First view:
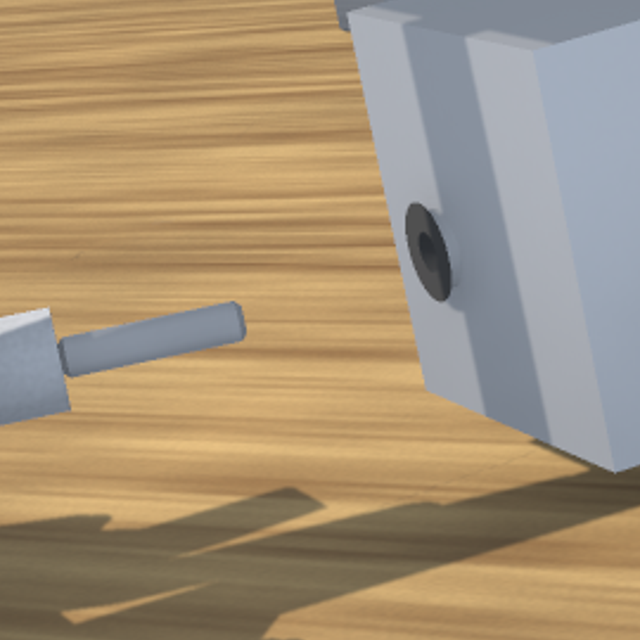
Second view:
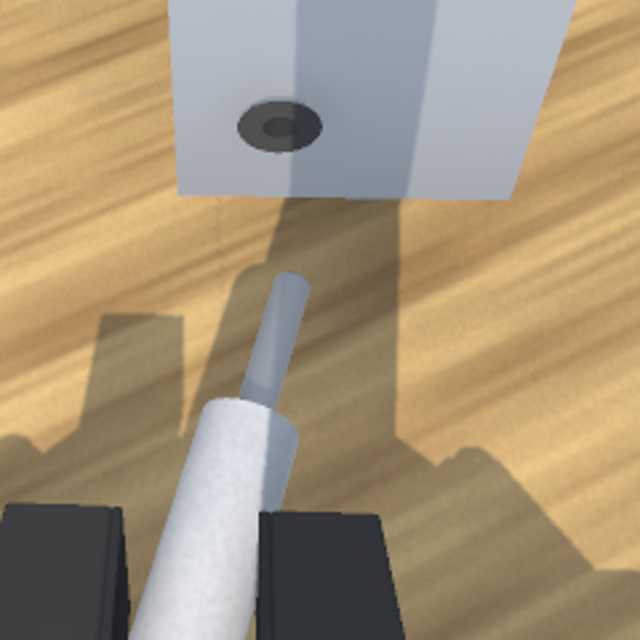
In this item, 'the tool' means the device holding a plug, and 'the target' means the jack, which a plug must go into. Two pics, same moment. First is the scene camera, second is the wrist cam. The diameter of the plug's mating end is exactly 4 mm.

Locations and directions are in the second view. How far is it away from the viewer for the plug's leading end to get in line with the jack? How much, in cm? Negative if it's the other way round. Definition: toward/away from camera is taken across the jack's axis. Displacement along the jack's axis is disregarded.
-0.09
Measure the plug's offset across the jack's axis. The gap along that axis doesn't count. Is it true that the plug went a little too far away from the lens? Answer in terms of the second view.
Yes
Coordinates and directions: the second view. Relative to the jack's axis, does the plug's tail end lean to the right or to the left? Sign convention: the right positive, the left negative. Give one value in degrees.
-15
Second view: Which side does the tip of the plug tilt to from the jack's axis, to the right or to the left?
Right
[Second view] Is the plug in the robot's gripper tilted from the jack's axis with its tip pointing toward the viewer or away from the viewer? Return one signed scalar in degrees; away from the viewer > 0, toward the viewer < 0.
2
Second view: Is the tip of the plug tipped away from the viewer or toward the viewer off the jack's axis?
Away
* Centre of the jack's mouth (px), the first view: (428, 252)
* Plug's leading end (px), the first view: (243, 319)
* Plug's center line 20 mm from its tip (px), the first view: (39, 363)
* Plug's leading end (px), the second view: (294, 278)
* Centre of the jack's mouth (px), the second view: (279, 127)
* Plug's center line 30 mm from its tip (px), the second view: (217, 536)
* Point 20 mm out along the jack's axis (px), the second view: (282, 270)
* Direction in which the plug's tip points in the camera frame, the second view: [0.31, -0.74, 0.60]
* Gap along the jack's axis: 2.06 cm
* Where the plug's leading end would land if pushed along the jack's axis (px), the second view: (289, 131)
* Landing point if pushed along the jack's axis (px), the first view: (435, 261)
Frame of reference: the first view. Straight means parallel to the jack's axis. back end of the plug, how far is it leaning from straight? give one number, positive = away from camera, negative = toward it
+15°
